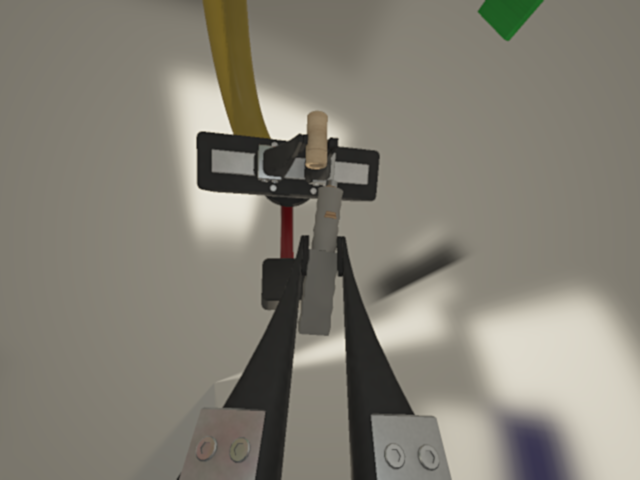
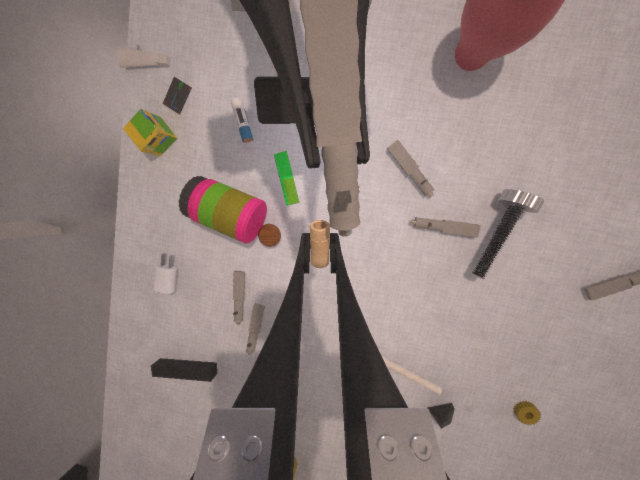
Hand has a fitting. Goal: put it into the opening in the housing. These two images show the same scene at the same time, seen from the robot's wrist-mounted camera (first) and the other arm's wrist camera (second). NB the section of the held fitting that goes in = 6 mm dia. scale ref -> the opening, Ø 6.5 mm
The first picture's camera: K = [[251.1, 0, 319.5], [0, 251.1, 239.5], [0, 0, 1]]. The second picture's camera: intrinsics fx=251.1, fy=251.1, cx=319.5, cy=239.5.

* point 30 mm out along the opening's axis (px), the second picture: [320, 162]
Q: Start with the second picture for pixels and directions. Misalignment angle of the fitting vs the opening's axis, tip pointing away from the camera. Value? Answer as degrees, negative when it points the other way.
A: -4
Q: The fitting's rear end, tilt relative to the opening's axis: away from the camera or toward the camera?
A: away
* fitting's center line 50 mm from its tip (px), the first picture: [320, 276]
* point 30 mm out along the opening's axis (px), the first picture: [314, 229]
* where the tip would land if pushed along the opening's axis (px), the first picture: [331, 174]
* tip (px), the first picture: [331, 181]
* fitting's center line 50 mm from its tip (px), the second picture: [335, 101]
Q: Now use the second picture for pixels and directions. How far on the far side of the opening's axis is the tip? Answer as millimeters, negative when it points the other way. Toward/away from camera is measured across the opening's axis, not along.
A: -11.6
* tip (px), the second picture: [345, 233]
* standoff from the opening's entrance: 3.6 mm
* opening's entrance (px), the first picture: [316, 165]
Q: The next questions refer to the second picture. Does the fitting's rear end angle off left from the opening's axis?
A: yes
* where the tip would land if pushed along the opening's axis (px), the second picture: [344, 239]
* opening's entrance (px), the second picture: [320, 224]
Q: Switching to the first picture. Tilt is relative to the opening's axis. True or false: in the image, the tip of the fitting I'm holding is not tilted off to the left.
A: True
